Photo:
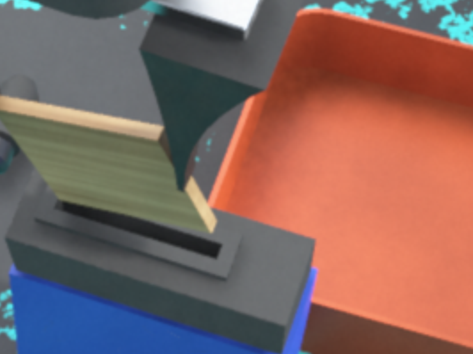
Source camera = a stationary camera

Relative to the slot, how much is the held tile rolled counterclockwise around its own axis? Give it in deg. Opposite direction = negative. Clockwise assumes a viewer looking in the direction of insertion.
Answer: -2

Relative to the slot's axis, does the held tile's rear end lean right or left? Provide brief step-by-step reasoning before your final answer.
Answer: Leading end at (136, 210)
50 mm back along its center line: (85, 133)
If it were straight, that would be at (127, 141)
The difference has a component of 40.5 px left
At about 3.21 px/mm, that's 40.5 / 3.21 = 12.6 mm
Its rear end leans asin(12.6 / 50) = 15° that way, so its leading end points right
Answer: left

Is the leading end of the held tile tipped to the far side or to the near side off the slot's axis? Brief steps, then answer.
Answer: Leading end at (136, 210)
50 mm back along its center line: (85, 133)
If it were straight, that would be at (127, 141)
The difference has a component of 16.7 px to the far side
At about 2.86 px/mm, that's 16.7 / 2.86 = 5.8 mm
Its rear end leans asin(5.8 / 50) = 7° that way, so its leading end points to the near side
Answer: near side

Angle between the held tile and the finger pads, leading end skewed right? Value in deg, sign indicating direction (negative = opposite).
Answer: 16
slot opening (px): (137, 226)
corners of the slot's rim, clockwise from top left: (59, 193), (222, 243), (217, 259), (53, 208)
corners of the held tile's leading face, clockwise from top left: (64, 187), (216, 220), (211, 233), (59, 199)
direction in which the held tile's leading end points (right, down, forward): [0.32, 0.41, 0.85]
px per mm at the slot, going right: 2.8
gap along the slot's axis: 12.4 mm
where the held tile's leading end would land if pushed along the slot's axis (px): (138, 224)
